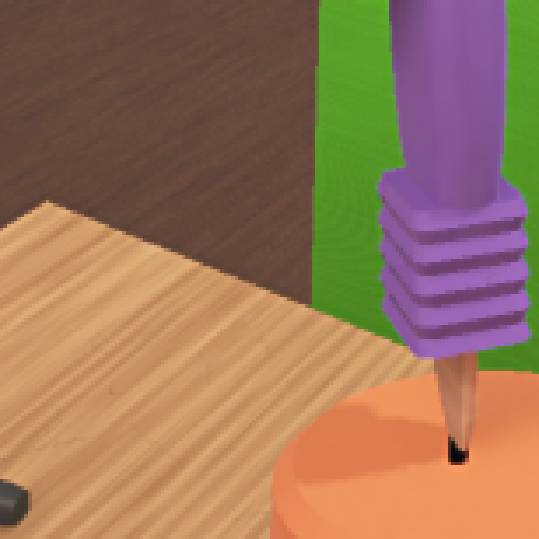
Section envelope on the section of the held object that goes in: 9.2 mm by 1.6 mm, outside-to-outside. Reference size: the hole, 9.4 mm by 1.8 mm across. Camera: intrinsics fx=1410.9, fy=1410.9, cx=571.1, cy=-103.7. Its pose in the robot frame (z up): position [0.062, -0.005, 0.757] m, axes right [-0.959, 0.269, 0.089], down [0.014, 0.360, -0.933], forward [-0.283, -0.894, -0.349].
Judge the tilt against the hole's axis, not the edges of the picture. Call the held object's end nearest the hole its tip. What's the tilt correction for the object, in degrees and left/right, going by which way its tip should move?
3.9° left
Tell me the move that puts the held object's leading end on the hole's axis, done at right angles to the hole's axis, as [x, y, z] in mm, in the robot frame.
[-0.1, 0.0, 0.0]
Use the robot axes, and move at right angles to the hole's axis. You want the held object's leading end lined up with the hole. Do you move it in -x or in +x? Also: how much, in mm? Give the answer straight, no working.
-x, 0.1 mm
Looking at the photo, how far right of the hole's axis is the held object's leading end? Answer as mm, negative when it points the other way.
-0.1
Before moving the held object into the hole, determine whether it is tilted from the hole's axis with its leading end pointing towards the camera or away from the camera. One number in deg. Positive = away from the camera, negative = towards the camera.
+1.9
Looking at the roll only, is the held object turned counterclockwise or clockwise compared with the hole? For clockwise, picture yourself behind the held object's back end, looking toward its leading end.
counterclockwise
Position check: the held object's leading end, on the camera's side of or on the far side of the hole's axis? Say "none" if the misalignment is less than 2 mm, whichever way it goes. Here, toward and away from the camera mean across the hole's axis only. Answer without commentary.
none
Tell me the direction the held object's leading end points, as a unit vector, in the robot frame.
[-0.04, 0.25, -0.97]
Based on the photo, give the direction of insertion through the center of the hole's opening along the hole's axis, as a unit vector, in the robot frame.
[0.04, 0.27, -0.96]
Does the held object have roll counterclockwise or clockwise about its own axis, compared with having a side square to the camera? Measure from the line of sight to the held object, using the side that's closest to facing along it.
counterclockwise
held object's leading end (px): [457, 437]
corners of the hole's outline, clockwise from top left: [450, 415], [470, 416], [468, 465], [446, 464]
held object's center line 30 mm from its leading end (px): [448, 108]
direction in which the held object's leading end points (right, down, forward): [0.02, 0.99, 0.12]
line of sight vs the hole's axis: 64.0°
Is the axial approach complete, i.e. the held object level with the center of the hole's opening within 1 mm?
yes
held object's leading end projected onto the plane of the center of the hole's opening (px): [457, 439]
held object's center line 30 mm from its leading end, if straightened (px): [471, 105]
